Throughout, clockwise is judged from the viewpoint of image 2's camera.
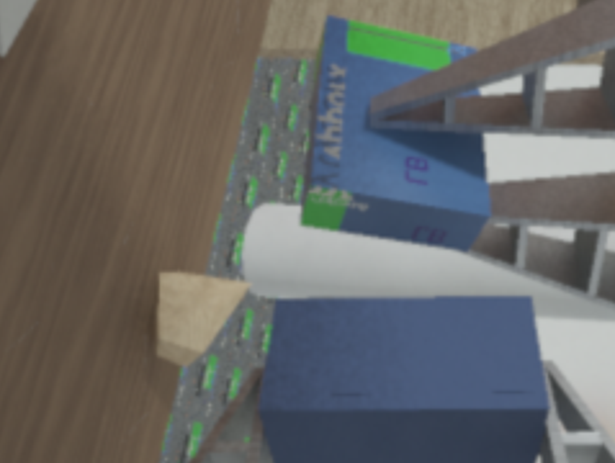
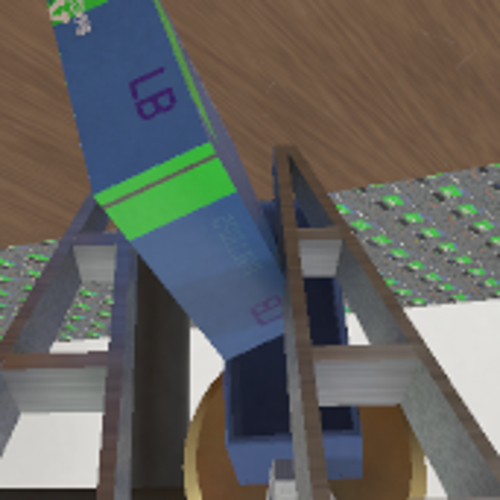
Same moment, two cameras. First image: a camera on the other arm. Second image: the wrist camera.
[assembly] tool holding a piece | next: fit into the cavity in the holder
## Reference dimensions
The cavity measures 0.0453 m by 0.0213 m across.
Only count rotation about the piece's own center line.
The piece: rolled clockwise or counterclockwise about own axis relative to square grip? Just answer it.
Counterclockwise
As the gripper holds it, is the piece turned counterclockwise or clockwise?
Counterclockwise
